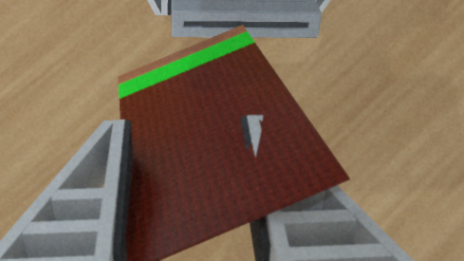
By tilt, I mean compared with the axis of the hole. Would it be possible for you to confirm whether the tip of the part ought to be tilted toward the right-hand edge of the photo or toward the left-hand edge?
It ought to be tilted toward the right-hand edge.
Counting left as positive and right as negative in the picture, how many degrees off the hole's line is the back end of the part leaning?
-7°
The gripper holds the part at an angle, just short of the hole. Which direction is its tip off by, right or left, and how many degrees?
Left, 7 degrees
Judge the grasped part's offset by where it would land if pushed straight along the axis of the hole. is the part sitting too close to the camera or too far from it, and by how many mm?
too close to the camera, 3.6 mm
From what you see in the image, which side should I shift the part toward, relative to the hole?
The right
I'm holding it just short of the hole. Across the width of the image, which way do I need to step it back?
To the right.
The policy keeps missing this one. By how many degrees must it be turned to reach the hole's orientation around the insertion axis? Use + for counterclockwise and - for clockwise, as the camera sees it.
-22°
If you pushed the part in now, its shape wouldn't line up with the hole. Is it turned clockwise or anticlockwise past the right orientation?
It's turned anticlockwise past it.
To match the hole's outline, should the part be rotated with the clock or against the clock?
with
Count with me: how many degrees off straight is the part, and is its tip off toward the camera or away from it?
10 degrees, away from the camera.
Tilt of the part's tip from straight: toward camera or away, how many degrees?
Away, 10°
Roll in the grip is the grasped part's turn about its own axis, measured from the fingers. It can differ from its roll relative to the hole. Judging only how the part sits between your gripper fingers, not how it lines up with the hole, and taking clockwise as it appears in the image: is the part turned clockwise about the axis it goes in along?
No
